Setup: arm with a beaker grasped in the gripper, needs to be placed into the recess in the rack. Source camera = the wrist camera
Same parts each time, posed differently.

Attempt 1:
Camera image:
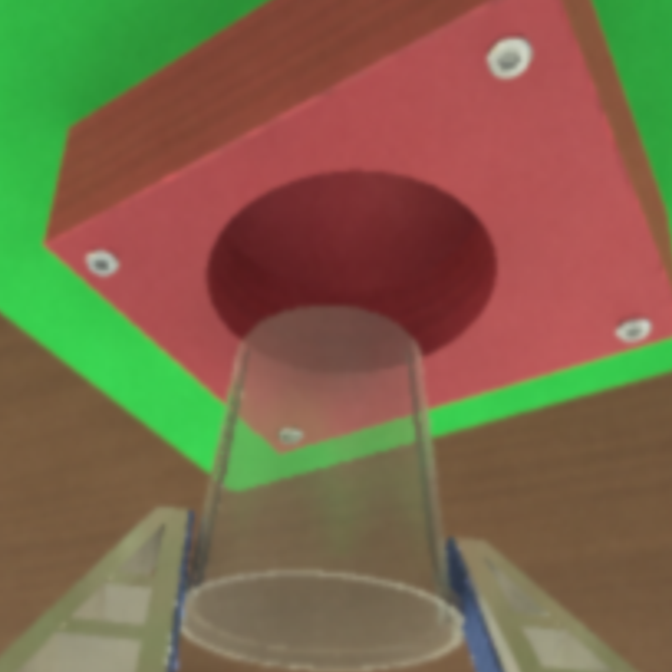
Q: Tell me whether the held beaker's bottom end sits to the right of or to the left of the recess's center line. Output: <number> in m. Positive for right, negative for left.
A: -0.0024
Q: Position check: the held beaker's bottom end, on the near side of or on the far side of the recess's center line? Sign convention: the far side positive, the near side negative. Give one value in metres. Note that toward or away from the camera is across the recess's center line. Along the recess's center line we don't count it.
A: 0.0117
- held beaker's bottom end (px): [327, 365]
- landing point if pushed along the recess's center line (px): [328, 343]
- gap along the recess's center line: 0.0037 m

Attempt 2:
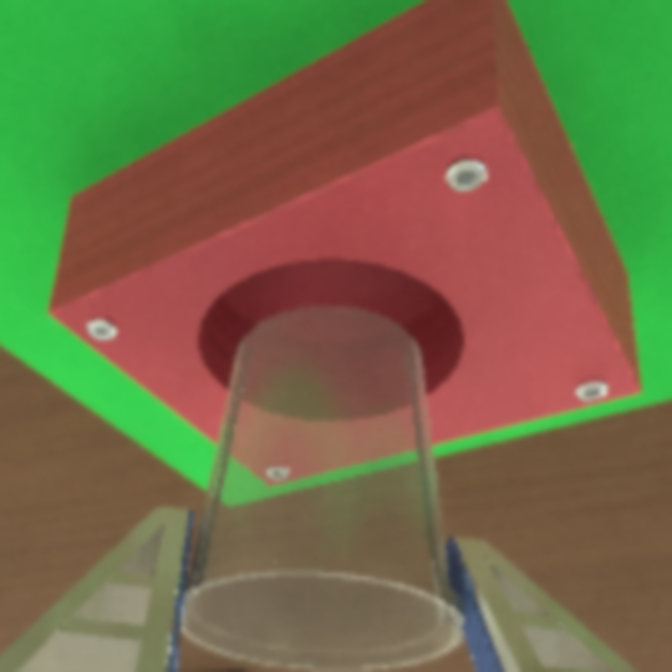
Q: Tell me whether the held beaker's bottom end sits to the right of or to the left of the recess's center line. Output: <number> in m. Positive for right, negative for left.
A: 0.0000
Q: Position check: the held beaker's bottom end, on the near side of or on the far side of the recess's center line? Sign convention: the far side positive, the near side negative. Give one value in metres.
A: 0.0000
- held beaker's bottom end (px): [327, 365]
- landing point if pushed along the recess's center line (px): [328, 350]
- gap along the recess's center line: 0.0025 m

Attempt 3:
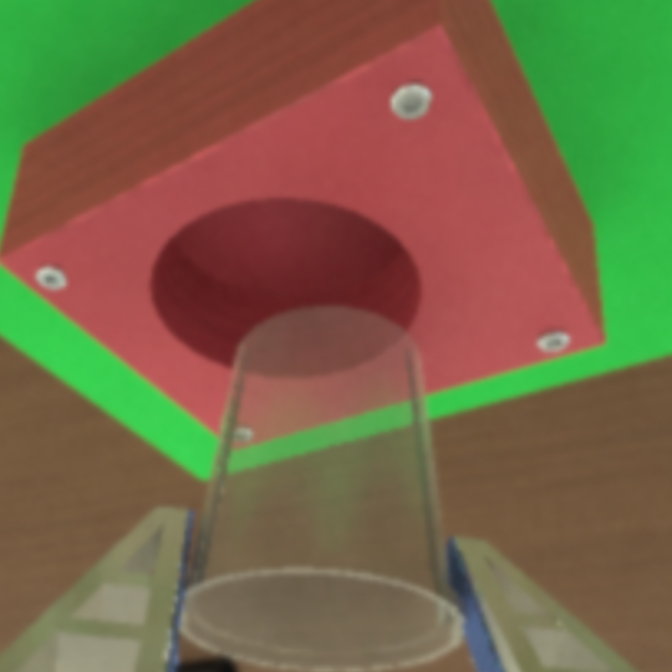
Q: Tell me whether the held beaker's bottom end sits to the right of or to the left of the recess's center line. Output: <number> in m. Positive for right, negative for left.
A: 0.0064
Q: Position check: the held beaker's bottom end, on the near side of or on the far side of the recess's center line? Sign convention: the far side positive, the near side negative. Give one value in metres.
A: 0.0060
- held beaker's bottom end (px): [326, 366]
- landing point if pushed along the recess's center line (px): [328, 329]
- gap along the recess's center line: 0.0063 m
